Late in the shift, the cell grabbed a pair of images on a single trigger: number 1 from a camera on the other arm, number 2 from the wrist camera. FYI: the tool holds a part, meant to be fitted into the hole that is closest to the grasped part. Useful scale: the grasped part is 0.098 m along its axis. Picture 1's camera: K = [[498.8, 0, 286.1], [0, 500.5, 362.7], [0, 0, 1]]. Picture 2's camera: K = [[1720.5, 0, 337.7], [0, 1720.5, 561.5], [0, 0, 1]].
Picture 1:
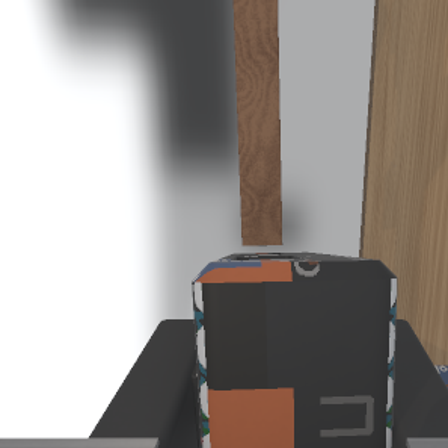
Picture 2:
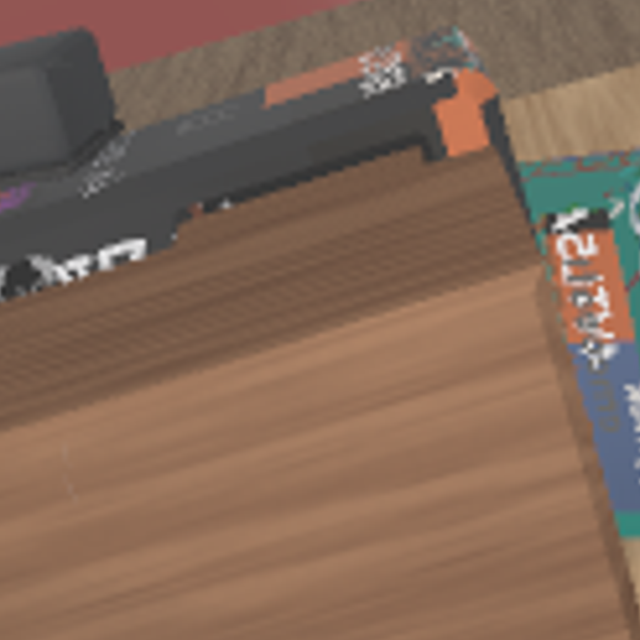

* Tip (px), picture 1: [261, 245]
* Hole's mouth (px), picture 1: [261, 254]
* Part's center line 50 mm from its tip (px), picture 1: [255, 34]
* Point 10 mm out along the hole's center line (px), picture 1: [260, 215]
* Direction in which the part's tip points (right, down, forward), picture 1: [0.02, 0.97, 0.23]
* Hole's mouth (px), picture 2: [312, 222]
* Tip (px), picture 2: [312, 227]
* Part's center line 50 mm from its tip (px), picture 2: [311, 388]
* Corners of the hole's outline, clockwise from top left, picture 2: [167, 213], [425, 128], [456, 231], [204, 311]
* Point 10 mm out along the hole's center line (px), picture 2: [312, 247]
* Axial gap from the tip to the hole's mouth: 2 mm
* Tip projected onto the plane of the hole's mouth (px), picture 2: [312, 222]
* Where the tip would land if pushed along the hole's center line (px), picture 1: [261, 254]

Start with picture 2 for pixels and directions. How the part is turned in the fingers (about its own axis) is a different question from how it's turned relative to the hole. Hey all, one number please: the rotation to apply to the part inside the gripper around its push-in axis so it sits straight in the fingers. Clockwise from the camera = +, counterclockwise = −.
18°

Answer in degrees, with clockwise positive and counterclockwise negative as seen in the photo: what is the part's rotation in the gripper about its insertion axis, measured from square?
-18°

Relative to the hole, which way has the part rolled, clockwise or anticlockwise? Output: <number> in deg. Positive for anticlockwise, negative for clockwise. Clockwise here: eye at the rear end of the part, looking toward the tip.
0
